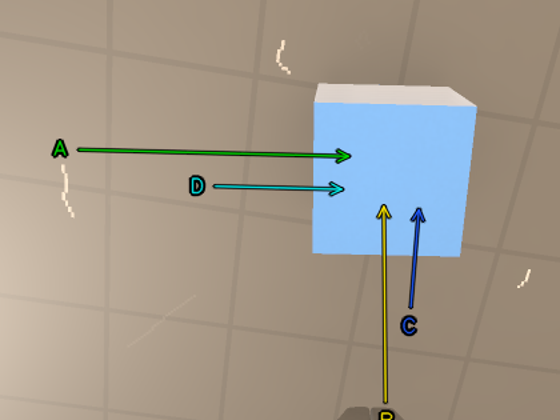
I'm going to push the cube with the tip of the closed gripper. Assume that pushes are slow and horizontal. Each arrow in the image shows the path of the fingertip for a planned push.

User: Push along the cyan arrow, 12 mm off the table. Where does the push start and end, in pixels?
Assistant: From [214, 186] to [341, 189]

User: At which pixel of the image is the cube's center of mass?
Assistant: [384, 164]

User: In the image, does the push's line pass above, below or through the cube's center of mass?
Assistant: Below it

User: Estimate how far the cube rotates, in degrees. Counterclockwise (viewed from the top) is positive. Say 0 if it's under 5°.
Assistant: 21
